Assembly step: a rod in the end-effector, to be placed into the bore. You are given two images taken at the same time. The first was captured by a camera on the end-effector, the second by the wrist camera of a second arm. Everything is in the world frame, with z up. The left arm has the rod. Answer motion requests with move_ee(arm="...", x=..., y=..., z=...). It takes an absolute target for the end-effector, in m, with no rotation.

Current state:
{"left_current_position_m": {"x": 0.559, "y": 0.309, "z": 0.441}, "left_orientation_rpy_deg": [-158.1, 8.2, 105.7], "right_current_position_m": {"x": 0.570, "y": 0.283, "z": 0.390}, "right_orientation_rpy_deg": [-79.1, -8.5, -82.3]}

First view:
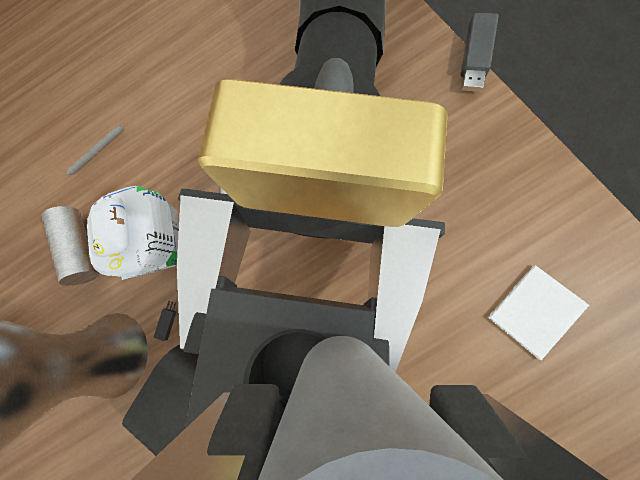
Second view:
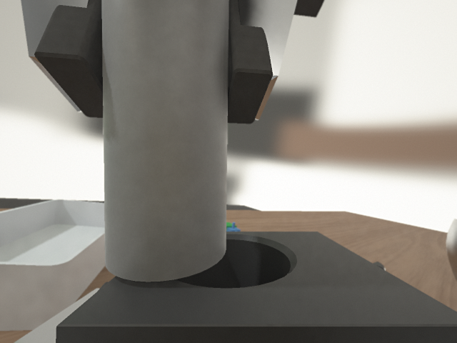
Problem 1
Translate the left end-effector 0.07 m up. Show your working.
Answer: Now at {"x": 0.559, "y": 0.309, "z": 0.441}
Move by {"x": 0.000, "y": 0.000, "z": 0.070}
x: 0.559 + 0.000 = 0.559
y: 0.309 + 0.000 = 0.309
z: 0.441 + 0.070 = 0.511
=> move_ee(arm="left", x=0.559, y=0.309, z=0.511)
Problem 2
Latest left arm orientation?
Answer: [-158.1, 8.2, 105.7]
